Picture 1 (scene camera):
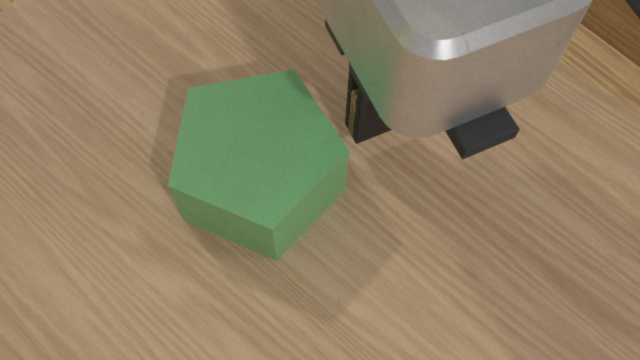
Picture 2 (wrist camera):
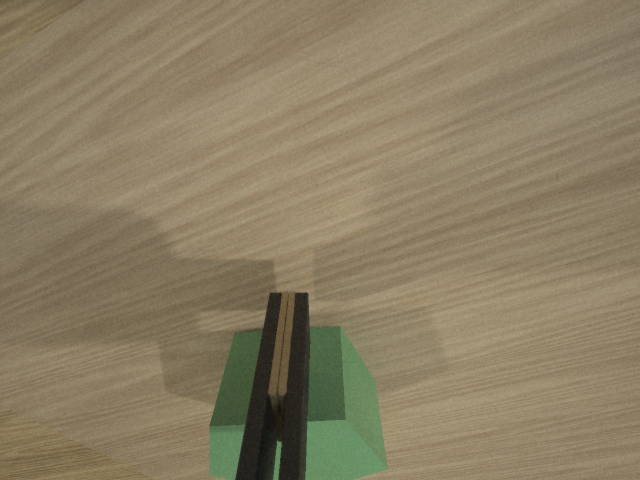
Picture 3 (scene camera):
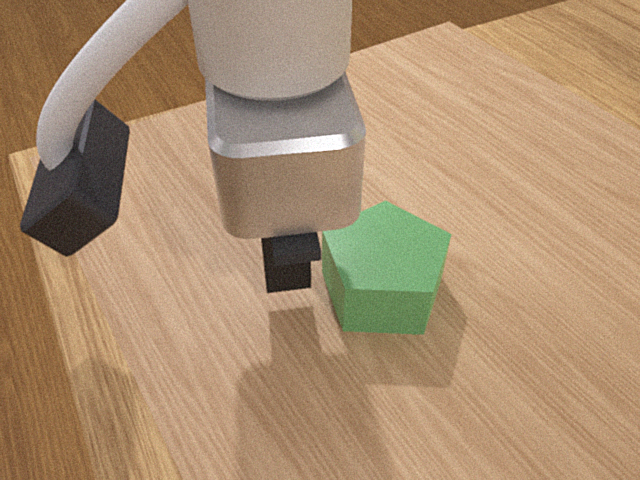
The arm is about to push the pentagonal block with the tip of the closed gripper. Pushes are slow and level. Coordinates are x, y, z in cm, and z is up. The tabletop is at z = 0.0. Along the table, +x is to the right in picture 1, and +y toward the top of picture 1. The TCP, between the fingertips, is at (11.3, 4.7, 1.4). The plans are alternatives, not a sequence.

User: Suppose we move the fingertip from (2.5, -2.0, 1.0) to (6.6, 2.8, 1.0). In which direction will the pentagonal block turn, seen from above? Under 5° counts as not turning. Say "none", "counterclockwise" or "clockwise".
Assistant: none

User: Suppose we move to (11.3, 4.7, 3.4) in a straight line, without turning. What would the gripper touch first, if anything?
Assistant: Nothing

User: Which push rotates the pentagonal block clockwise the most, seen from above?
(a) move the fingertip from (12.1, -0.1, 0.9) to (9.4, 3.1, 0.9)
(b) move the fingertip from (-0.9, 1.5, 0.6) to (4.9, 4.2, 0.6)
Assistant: (b)

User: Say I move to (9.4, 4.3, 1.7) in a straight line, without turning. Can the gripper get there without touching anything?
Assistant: No
